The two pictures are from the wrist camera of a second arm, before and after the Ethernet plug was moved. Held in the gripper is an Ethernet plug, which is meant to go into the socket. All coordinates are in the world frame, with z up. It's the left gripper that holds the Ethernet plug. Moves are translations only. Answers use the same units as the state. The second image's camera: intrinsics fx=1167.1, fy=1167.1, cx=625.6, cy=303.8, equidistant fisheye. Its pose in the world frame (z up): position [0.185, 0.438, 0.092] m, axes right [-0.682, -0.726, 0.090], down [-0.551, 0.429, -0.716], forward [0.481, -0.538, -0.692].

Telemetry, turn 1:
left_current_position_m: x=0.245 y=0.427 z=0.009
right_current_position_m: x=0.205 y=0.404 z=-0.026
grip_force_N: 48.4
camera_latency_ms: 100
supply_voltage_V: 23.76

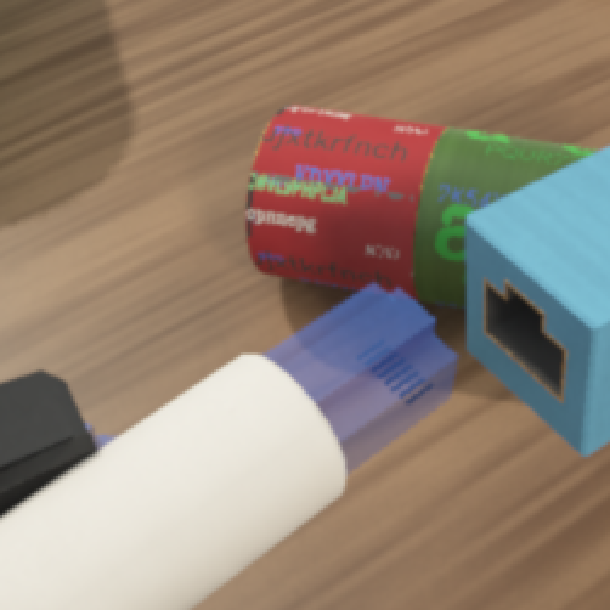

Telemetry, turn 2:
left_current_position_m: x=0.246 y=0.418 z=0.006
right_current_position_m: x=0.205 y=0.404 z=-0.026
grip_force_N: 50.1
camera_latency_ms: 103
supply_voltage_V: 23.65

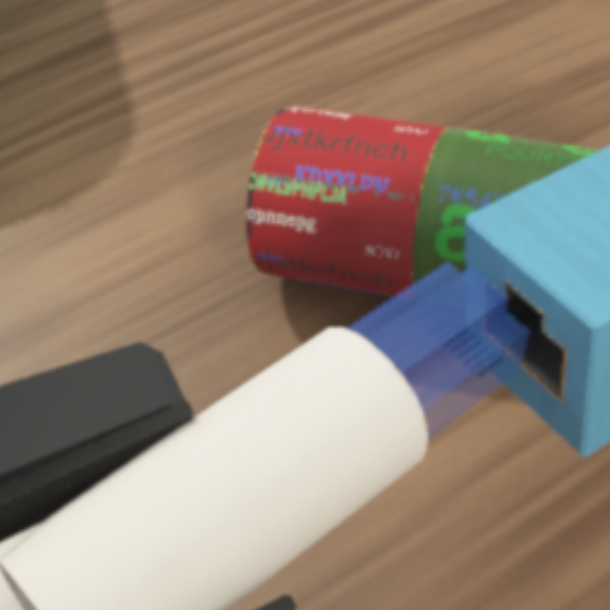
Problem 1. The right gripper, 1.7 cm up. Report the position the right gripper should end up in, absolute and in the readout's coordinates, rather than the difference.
x=0.205 y=0.404 z=-0.009
